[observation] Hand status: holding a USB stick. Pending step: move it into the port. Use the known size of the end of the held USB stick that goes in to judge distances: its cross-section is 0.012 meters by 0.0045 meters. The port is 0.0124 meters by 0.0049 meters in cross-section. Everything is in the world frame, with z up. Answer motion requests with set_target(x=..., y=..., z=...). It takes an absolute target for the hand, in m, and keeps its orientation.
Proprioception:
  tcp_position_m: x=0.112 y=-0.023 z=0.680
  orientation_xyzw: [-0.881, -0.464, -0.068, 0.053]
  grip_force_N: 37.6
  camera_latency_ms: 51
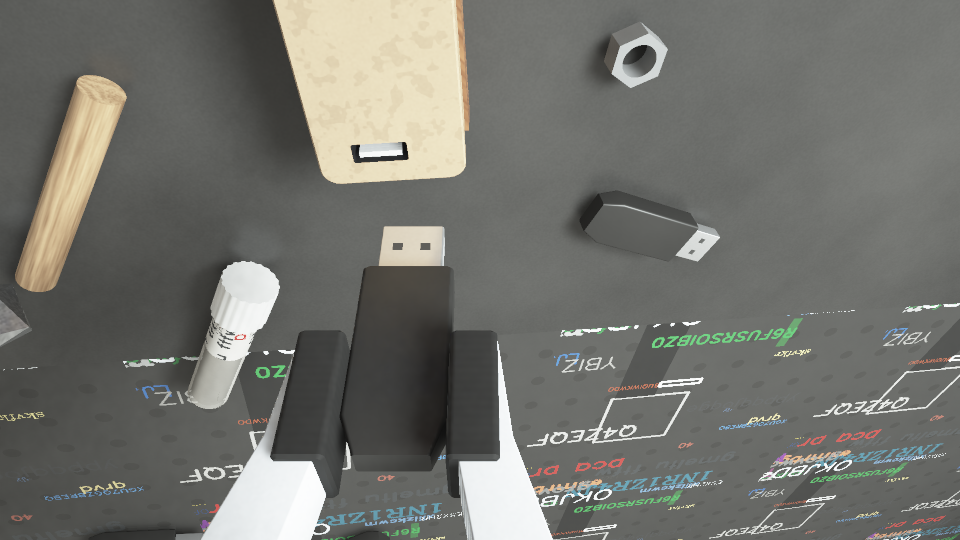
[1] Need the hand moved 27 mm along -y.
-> set_target(x=0.112, y=-0.050, z=0.680)
